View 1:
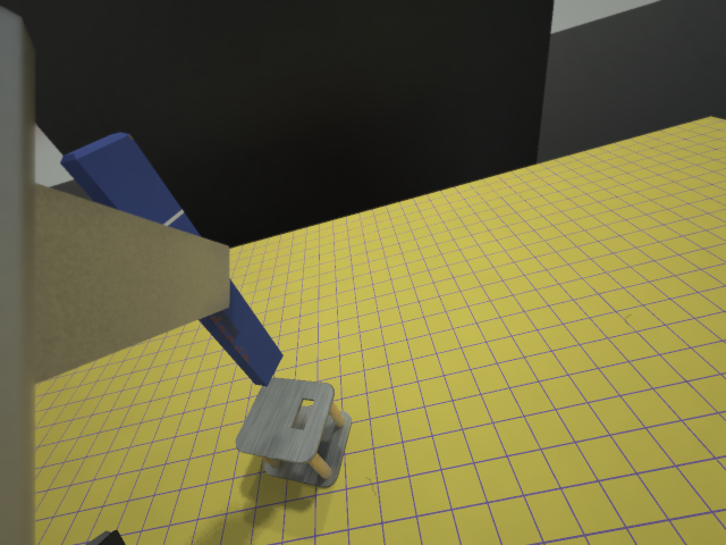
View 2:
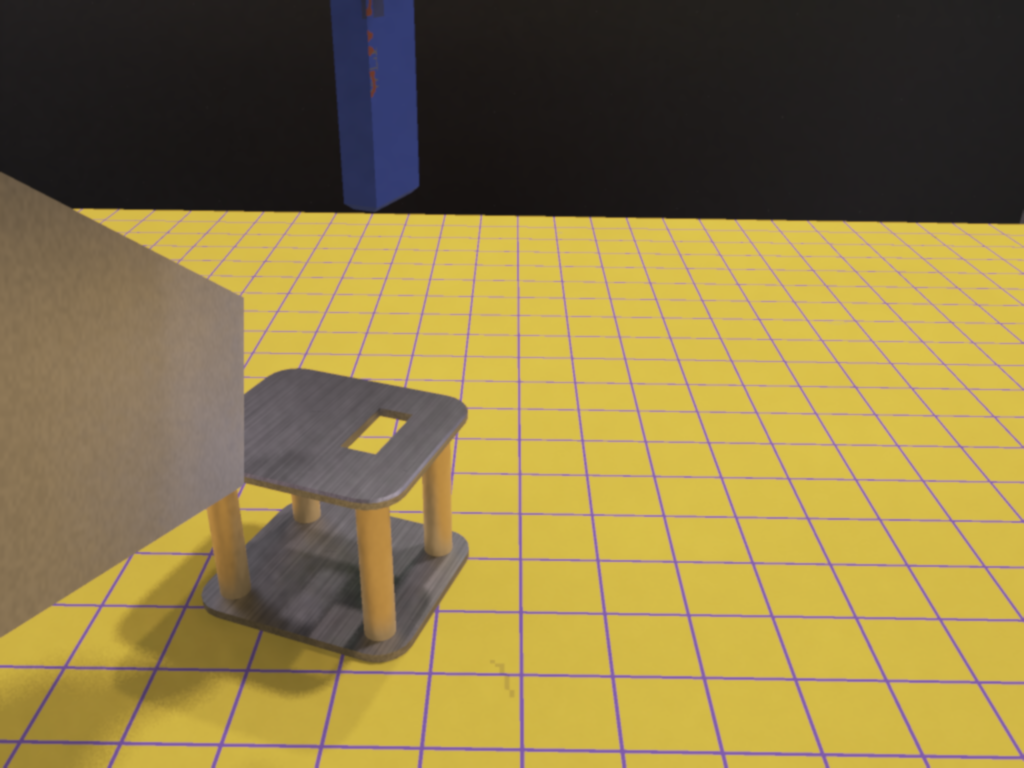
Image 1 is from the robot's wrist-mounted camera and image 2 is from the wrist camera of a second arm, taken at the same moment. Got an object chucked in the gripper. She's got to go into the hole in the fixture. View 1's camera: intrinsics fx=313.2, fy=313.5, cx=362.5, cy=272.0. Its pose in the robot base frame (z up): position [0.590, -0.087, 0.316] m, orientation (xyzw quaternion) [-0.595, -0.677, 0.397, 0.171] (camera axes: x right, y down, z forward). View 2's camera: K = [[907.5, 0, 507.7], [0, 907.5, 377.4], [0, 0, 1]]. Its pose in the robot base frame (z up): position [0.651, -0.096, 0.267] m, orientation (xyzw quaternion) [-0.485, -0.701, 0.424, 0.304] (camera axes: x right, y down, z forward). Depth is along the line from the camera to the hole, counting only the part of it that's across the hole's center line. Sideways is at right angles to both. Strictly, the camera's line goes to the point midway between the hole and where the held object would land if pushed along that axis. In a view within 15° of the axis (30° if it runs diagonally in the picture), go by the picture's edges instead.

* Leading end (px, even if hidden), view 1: (270, 370)

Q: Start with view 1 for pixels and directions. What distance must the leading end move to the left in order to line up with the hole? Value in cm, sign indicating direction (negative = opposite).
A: +0.03
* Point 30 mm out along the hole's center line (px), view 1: (273, 375)

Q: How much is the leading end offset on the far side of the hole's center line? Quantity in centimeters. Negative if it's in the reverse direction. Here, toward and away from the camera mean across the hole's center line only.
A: -0.50

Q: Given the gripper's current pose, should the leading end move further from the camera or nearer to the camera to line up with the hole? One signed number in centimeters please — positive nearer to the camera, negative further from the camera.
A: -0.50

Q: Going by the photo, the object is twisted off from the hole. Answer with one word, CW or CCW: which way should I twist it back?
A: CCW
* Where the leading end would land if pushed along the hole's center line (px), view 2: (395, 443)
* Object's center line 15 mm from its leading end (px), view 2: (377, 85)
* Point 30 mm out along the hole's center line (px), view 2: (367, 248)
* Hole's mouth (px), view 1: (303, 413)
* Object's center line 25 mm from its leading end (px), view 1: (234, 324)
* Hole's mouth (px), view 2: (377, 430)
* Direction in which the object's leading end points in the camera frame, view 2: [-0.02, 0.89, 0.45]
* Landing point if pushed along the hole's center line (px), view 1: (309, 420)
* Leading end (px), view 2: (383, 200)
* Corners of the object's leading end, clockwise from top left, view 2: (353, 208), (391, 190), (411, 192), (374, 211)
